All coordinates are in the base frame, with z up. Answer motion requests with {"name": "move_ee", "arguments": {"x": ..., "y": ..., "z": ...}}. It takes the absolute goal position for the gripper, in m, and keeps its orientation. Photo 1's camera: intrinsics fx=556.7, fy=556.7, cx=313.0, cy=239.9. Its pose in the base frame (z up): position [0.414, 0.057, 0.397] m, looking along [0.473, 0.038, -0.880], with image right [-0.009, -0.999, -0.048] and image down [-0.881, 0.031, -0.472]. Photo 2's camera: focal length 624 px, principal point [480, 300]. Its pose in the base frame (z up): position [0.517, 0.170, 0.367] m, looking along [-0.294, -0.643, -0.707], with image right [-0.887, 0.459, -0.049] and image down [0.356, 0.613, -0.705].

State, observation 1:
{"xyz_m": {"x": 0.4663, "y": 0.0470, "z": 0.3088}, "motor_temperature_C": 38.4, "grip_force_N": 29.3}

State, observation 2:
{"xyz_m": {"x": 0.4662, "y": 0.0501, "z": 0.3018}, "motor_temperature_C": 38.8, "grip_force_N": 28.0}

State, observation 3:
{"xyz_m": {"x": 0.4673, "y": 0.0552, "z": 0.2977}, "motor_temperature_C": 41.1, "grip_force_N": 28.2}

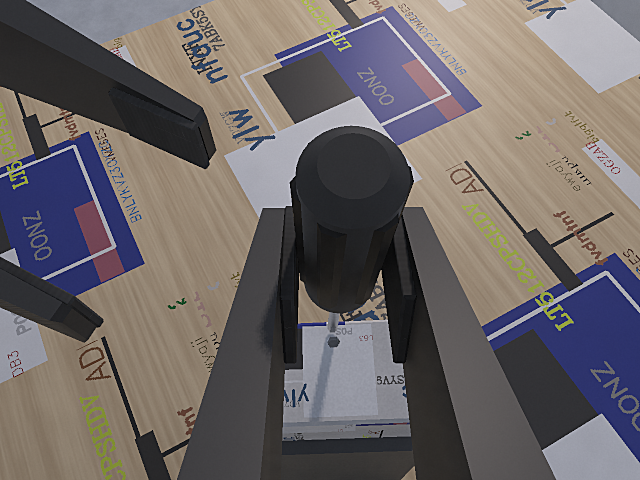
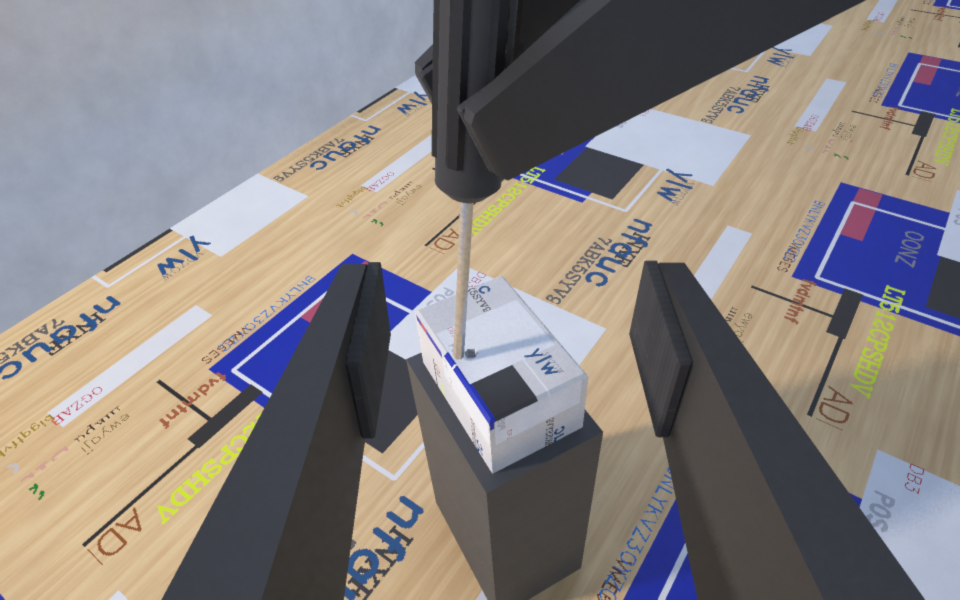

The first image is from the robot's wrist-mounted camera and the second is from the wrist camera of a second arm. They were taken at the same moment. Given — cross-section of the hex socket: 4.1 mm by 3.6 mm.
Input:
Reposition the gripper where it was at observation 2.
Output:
{"name": "move_ee", "arguments": {"x": 0.4662, "y": 0.0501, "z": 0.3018}}
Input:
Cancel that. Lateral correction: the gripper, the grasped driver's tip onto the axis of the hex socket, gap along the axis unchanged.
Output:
{"name": "move_ee", "arguments": {"x": 0.4631, "y": 0.0550, "z": 0.2977}}
